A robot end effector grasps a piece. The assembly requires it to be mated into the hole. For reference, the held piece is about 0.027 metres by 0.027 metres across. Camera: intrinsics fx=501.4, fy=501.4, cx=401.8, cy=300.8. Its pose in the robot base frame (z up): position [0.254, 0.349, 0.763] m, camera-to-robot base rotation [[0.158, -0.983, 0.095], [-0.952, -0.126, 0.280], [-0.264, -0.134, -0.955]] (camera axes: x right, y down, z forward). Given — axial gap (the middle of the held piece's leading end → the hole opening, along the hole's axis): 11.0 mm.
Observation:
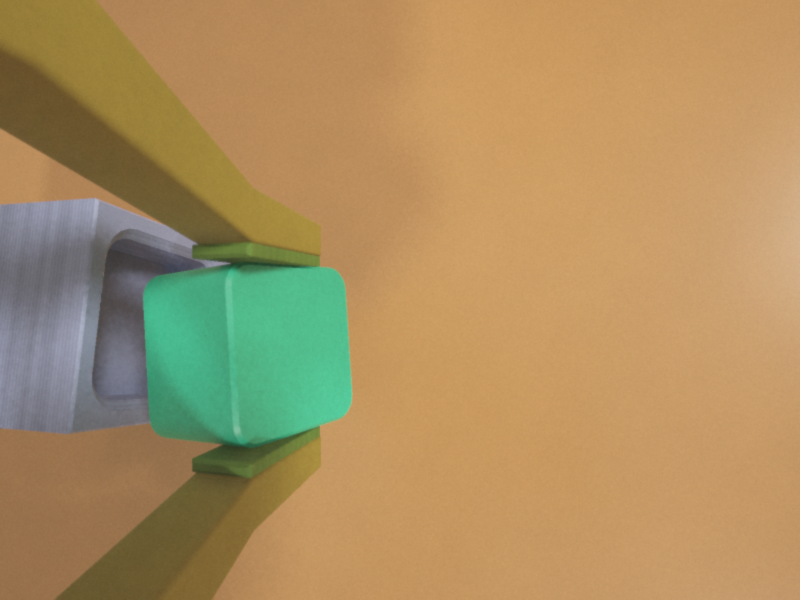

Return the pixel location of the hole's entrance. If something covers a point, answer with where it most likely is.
[168, 323]
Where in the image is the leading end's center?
[215, 350]
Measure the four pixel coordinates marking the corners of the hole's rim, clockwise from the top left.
[116, 232], [219, 265], [208, 395], [97, 402]
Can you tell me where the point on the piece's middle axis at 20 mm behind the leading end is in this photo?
[296, 347]
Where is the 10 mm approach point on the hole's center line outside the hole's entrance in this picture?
[213, 324]
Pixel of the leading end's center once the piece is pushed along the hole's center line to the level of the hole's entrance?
[164, 348]
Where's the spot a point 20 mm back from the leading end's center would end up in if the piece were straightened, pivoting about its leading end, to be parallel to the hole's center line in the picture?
[315, 353]
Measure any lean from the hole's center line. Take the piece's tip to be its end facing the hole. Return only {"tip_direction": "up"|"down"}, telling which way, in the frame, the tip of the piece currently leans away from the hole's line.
{"tip_direction": "down"}
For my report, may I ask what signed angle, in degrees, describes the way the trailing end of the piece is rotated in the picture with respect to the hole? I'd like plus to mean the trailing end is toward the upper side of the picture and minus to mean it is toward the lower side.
+3°
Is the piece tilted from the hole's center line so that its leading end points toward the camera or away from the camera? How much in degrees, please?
Away, 16°
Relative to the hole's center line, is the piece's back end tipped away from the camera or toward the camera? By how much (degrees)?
Toward, 16°
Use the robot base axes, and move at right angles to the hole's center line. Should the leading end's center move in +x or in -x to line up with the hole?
+x
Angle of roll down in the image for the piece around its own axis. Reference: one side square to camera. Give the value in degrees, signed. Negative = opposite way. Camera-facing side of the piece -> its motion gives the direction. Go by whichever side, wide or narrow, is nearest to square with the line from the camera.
4
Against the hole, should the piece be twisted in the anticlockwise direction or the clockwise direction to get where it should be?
clockwise
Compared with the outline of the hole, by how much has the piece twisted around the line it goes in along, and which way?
Anticlockwise, 8°.
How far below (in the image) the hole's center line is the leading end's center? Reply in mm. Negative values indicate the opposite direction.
4.8
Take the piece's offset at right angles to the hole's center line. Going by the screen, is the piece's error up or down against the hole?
The error is down on the screen.
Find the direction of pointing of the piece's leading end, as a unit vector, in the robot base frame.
[-0.16, 0.95, -0.28]
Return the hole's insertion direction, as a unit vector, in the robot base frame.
[-0.13, 0.99, 0.00]
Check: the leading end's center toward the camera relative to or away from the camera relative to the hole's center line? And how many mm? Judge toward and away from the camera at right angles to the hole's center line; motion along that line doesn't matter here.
Toward, 0.5 mm
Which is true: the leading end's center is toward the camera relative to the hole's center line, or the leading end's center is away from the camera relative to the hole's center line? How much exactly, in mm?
Toward, 0.5 mm
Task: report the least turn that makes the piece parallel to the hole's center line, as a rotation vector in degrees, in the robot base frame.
[16, 2, -2]
